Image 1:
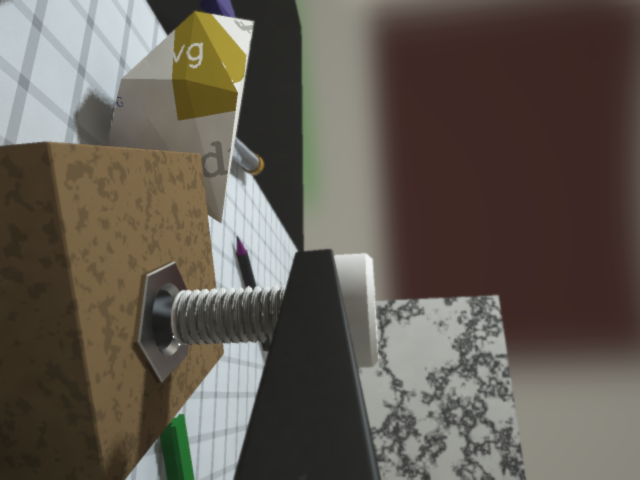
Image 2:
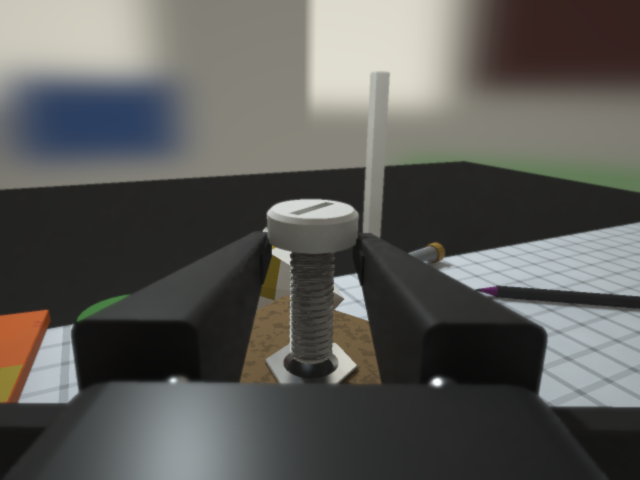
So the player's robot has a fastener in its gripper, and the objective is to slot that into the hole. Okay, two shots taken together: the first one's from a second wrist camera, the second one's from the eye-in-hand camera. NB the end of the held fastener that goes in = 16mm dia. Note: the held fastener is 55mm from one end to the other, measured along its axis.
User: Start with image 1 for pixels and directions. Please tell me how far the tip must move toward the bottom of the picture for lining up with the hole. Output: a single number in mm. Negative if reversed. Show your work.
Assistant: Tip at (182, 317), hole at (169, 319)
Gap along the axis ≈ 3.7 mm
Pushed straight in, it lands at (169, 318)
Its miss has a component of 0.9 px toward the top of the picture
Scale that way ≈ 3.54 px/mm
Offset = 0.9 / 3.54 = 0.3 mm
Answer: 0.3
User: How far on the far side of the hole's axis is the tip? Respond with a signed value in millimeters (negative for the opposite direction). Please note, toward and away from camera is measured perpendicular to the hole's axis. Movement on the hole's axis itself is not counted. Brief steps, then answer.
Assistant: Image 1: tip at (182, 317), hole at (169, 319)
Image 2: tip at (311, 352), hole at (311, 362)
Let g be the gap along the axis, d the offset away from image 1's camera, and s the offset downward in image 1
s ≈ -0.2 mm
In image 1 it looks 3.4 mm out along the axis: 0.9 g + 0.43 d = 3.4
In image 2 it looks 0.0 mm across the axis (right is positive): 0.81 d + 0.59 s = 0.0
Solving: g = 3.7 mm, d = 0.1 mm
Answer: 0.1
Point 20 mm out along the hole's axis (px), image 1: (237, 316)
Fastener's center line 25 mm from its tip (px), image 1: (267, 313)
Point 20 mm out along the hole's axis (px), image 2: (311, 313)
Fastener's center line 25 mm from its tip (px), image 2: (311, 290)
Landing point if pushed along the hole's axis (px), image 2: (310, 361)
